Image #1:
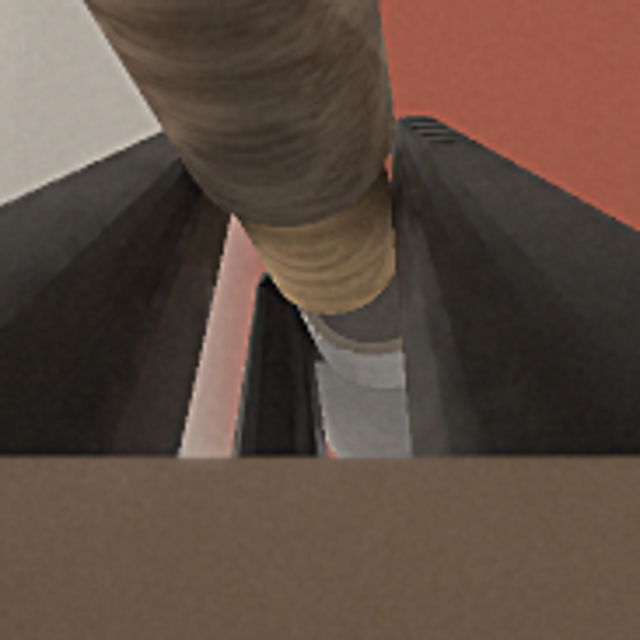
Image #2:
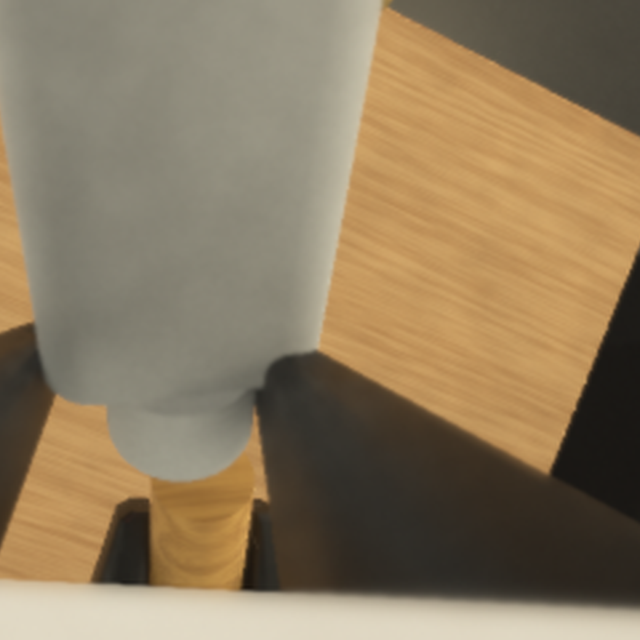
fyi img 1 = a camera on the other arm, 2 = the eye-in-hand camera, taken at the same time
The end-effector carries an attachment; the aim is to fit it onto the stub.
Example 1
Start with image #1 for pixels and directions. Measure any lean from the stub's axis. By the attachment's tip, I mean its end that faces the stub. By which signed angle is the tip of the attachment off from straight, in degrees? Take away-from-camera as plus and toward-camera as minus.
+5°

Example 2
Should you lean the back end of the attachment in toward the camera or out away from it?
away

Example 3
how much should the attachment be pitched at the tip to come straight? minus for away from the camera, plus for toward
+5°

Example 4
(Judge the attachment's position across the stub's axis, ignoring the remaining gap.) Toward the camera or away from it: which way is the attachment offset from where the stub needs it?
Toward

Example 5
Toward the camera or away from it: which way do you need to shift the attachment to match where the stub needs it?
Away

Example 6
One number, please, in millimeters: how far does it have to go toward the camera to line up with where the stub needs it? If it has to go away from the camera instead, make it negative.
-1.1 mm

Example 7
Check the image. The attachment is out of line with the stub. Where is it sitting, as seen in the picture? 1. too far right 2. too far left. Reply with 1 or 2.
1
